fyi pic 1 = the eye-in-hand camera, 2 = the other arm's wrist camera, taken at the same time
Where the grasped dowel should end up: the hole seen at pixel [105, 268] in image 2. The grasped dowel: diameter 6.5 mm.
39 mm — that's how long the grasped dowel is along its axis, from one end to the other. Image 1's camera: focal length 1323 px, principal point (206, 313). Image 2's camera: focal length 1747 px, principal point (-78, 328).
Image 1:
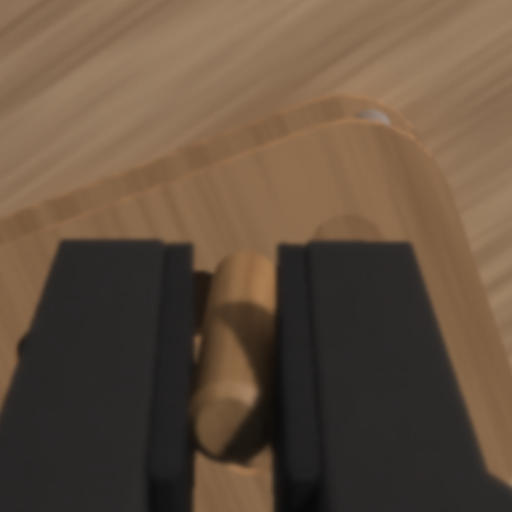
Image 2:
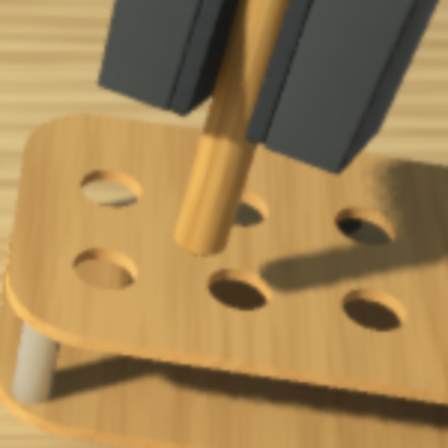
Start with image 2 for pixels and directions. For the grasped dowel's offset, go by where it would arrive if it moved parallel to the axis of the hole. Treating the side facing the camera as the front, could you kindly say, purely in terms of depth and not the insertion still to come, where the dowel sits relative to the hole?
In front of it

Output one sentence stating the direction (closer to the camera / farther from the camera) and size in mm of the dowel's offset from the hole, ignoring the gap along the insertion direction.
The dowel is 2.4 mm closer to the camera.

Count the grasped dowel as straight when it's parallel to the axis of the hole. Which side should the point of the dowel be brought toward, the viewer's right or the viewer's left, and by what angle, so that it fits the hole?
The viewer's right, 2°

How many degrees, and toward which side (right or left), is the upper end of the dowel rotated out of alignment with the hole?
2° to the right

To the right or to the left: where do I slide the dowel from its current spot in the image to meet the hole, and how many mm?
To the left, 10.5 mm

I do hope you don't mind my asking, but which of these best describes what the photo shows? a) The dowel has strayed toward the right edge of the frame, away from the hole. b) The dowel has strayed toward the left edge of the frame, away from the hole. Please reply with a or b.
a

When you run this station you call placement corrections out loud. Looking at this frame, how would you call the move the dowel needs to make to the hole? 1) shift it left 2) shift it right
1

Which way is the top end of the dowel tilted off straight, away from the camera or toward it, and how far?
Toward the camera, 2 degrees

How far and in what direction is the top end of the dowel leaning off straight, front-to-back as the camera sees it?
2° toward the camera
